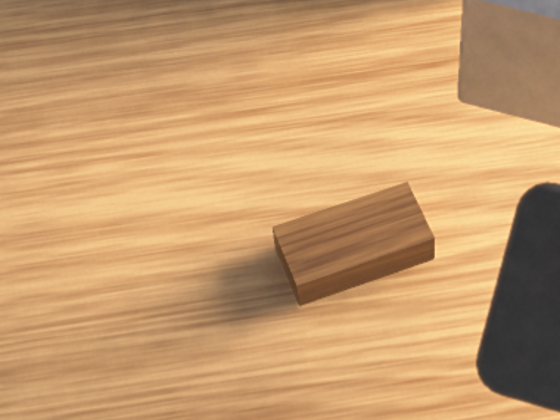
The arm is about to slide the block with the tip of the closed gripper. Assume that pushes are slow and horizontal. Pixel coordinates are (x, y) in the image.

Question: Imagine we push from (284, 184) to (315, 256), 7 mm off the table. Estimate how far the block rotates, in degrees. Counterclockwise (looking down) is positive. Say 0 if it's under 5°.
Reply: 38
